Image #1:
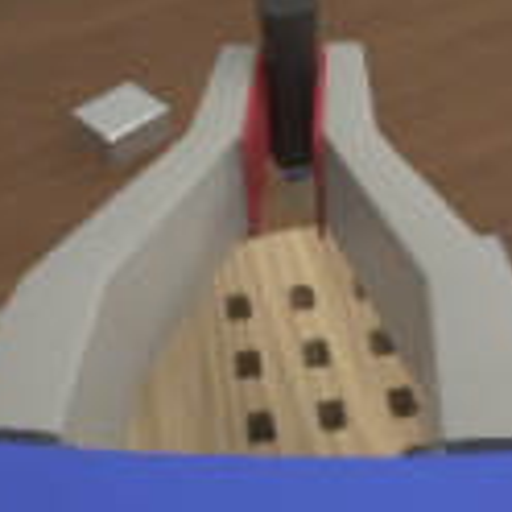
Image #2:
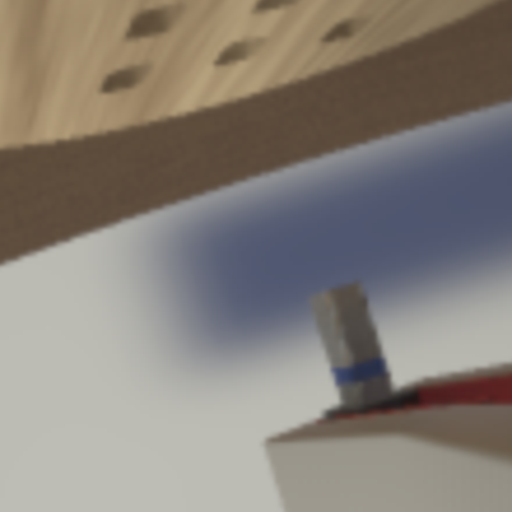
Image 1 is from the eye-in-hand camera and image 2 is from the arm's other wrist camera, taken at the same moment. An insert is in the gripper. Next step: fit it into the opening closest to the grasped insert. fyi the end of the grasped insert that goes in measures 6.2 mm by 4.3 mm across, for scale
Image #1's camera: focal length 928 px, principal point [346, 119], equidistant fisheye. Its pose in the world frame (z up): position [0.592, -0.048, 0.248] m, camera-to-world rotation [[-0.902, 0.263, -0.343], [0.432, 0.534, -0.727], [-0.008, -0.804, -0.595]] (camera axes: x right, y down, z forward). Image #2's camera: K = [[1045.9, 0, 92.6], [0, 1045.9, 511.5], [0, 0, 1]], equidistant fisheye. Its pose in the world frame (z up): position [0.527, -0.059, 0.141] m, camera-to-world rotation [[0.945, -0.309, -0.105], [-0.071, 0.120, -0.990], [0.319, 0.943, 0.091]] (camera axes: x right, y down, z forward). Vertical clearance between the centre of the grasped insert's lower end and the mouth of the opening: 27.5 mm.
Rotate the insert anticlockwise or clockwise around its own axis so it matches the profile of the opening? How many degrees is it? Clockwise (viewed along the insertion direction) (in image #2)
Unclear from this view: probably between 9 deg clockwise and 28 deg anticlockwise. I'd look again from closer, or from another side.
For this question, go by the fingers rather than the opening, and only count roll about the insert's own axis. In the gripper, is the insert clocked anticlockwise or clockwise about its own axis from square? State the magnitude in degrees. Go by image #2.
Hard to tell from this view: somewhere between 11 deg clockwise and 25 deg anticlockwise. I'd look again from closer, or from another side.
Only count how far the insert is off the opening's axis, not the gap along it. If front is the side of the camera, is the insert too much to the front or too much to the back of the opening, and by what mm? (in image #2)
Too much to the front, 2 mm.
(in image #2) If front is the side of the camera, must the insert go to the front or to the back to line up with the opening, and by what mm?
To the back, 2 mm.
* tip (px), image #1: [299, 203]
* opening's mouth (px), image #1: [301, 297]
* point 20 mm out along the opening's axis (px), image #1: [297, 225]
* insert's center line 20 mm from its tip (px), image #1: [293, 111]
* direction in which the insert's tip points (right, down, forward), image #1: [0.02, 0.82, 0.57]
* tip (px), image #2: [333, 289]
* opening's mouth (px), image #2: [240, 51]
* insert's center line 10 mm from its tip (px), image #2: [363, 382]
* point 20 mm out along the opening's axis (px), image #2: [303, 224]
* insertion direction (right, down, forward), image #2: [-0.32, -0.94, -0.09]
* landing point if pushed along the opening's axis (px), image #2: [244, 43]
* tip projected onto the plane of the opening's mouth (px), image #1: [305, 305]
